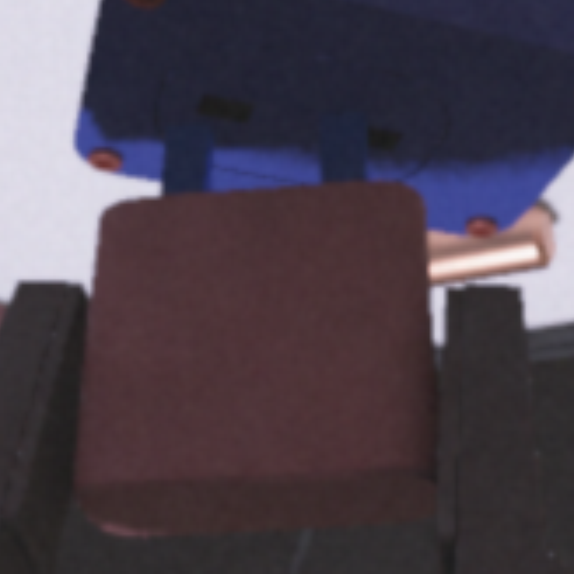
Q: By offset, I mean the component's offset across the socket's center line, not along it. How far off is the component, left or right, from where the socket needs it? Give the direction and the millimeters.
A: 5 mm left

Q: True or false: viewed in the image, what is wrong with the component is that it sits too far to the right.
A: False

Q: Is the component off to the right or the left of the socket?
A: It's off to the left.

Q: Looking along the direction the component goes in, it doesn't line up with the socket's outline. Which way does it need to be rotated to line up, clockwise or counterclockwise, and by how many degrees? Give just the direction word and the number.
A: clockwise 22

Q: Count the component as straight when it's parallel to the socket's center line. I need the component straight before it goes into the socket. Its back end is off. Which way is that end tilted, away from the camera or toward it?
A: Toward the camera.

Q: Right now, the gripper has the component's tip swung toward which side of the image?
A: Left

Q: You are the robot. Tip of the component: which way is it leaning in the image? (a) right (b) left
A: b

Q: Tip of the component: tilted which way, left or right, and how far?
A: 2° to the left
